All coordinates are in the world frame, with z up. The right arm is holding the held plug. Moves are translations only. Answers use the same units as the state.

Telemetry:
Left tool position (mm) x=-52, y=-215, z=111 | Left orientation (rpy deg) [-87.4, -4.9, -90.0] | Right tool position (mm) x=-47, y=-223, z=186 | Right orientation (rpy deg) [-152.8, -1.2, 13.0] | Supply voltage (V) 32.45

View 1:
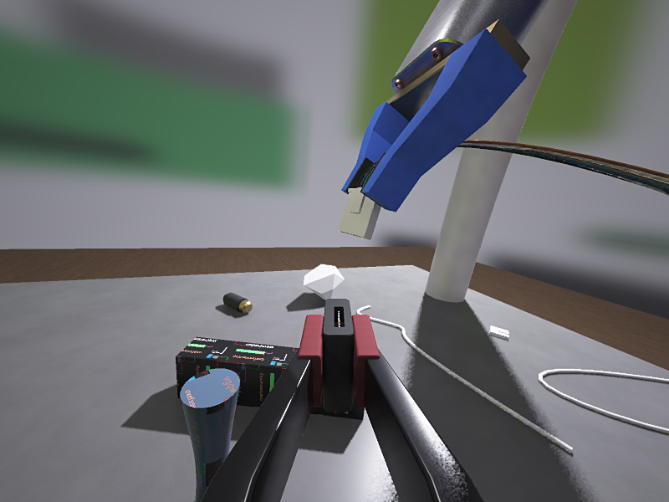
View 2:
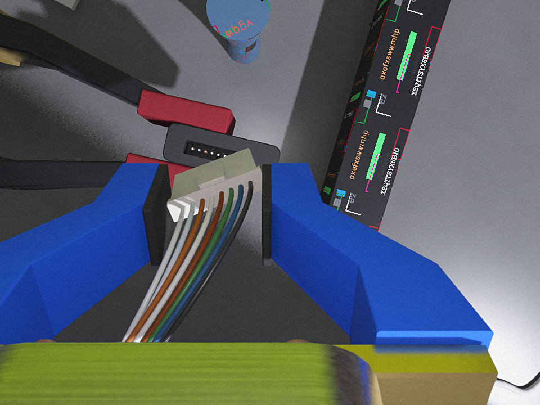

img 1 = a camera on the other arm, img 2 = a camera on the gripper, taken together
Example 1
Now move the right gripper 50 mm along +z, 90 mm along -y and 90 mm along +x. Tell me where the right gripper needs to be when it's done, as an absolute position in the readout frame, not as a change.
x=43, y=-313, z=236

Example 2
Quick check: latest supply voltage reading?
32.45 V
